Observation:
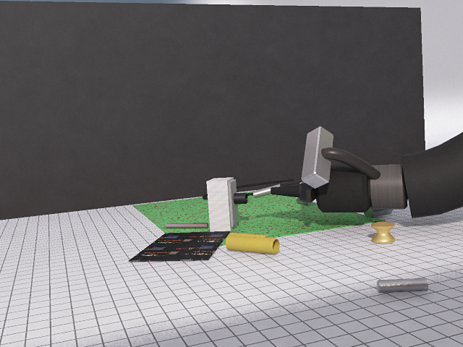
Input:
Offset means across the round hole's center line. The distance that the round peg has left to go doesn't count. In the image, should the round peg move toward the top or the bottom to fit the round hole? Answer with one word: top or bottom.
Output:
bottom

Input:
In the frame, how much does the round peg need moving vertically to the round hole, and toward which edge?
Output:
4.2 mm, toward the bottom edge

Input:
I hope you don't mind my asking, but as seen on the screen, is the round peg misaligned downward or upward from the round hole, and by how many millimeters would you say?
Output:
Upward, 4.2 mm

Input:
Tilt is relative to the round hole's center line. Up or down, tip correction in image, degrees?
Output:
Up 13°
